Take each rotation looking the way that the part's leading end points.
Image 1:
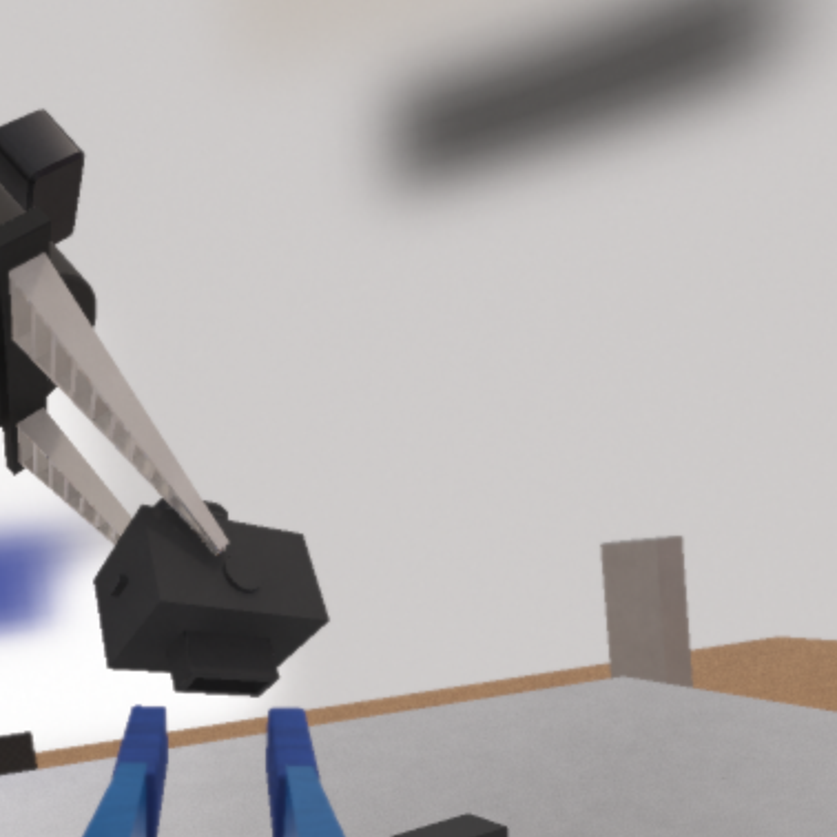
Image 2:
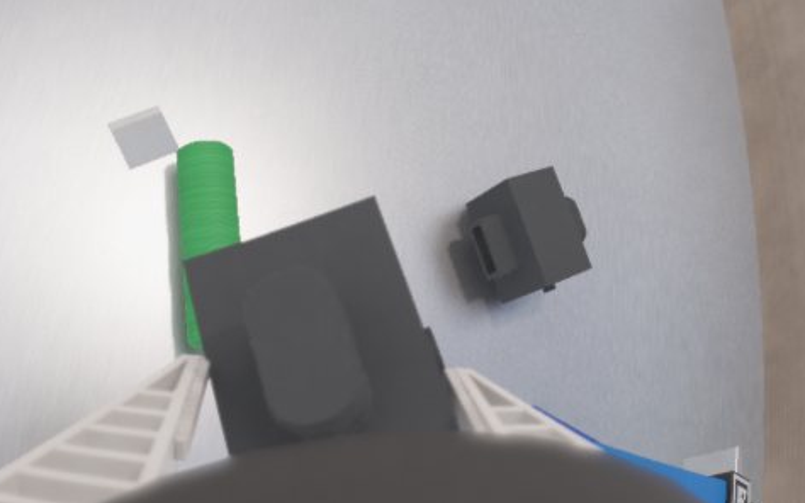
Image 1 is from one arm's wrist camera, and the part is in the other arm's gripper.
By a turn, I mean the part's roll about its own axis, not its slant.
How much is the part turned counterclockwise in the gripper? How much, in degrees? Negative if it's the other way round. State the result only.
19
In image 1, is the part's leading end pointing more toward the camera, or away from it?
toward
